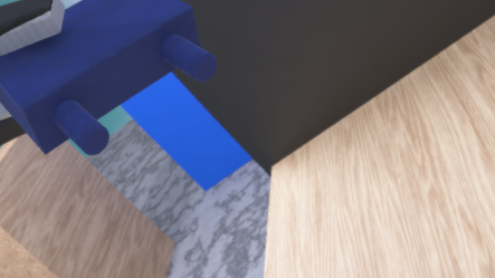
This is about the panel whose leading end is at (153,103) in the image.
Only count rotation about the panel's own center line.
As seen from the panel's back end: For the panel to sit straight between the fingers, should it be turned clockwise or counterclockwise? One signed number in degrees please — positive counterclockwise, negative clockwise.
-15

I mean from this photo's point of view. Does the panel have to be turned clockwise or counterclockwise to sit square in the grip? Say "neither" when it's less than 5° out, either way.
counterclockwise
